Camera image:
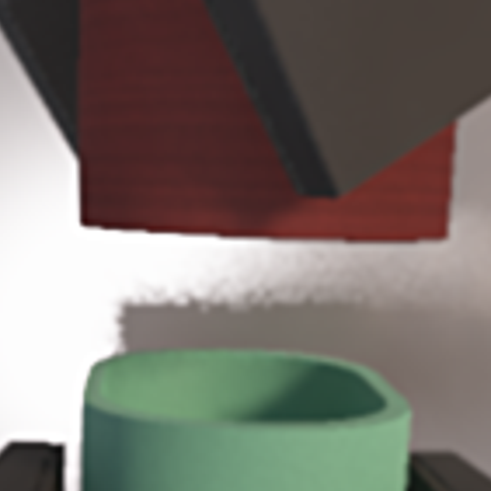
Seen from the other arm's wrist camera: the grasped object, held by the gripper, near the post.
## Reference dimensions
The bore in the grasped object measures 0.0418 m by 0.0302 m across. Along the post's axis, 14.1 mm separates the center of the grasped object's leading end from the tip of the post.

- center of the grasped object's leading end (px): [250, 230]
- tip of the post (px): [237, 382]
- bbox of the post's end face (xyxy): [81, 348, 410, 430]
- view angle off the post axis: 80°
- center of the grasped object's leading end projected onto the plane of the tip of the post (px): [243, 374]
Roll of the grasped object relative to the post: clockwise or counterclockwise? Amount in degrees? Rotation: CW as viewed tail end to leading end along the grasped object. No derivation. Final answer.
counterclockwise, 2°
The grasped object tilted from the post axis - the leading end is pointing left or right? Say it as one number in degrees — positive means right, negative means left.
0
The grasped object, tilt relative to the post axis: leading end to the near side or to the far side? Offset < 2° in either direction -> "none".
none
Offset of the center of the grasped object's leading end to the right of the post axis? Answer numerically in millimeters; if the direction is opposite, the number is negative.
0.5
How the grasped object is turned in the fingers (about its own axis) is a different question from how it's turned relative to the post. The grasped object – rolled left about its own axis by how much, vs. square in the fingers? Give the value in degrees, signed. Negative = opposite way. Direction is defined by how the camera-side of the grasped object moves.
19
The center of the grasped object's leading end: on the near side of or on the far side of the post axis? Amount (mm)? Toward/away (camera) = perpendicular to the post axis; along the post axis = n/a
far side, 4.1 mm
